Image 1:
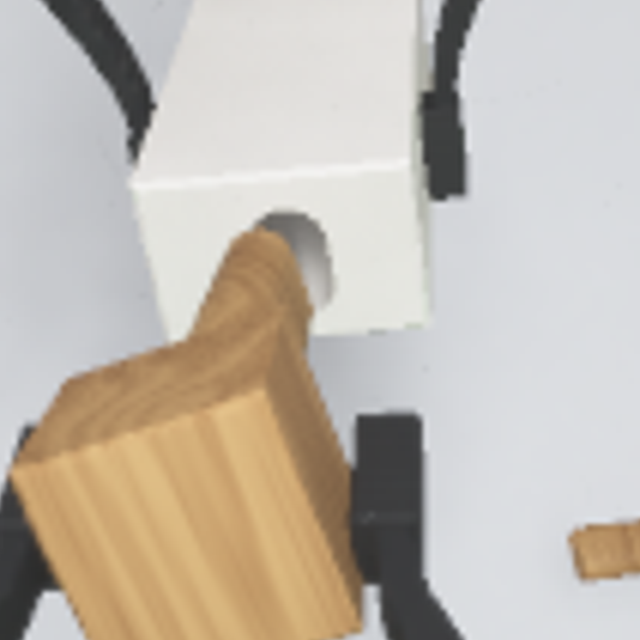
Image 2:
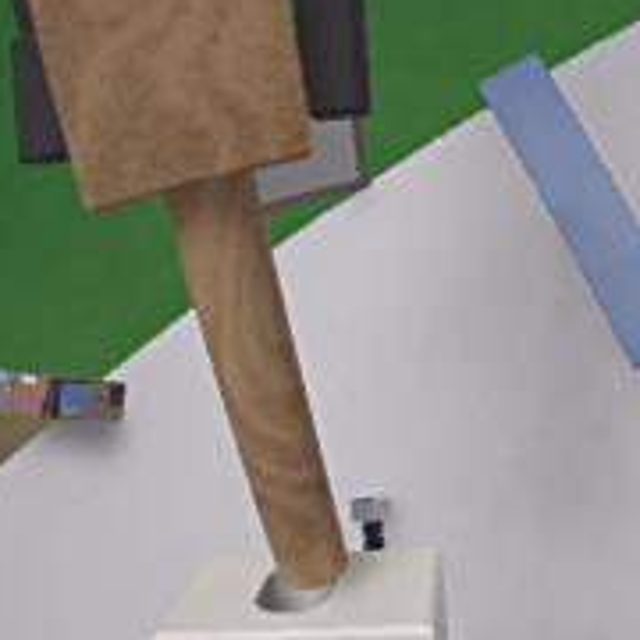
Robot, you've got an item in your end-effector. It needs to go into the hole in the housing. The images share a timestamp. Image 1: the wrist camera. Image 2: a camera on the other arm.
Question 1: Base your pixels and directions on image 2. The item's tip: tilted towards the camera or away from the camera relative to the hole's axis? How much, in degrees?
17° away
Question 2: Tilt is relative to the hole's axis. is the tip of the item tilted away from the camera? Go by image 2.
yes
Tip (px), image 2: x=312, y=555
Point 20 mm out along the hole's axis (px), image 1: x=280, y=335
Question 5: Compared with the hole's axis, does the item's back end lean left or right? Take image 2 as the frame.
Left
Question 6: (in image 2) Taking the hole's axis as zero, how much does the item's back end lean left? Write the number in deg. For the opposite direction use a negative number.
7
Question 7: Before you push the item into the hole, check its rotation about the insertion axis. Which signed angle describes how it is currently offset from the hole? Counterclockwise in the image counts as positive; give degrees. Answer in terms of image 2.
+13°
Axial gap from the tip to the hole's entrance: 5.8 mm
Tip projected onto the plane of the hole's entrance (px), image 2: x=316, y=585
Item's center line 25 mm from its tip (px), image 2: x=277, y=436
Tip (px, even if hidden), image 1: x=268, y=286
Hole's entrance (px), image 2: x=298, y=585
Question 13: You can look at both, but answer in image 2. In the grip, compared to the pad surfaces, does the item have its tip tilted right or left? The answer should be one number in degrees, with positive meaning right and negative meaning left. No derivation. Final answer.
3
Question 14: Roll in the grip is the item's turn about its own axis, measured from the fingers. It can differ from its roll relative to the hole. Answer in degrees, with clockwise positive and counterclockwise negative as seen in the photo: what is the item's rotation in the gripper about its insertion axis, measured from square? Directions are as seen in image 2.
-16°
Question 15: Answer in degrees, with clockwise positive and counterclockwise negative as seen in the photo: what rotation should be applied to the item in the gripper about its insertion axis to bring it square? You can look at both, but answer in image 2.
+16°
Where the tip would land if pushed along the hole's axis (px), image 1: x=271, y=266
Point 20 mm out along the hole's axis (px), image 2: x=283, y=478
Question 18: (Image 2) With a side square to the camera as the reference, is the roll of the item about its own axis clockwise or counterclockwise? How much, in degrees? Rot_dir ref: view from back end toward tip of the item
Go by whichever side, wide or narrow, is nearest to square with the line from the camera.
5° clockwise
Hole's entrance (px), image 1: x=291, y=265
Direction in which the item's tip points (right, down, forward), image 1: [-0.04, -0.17, 0.98]
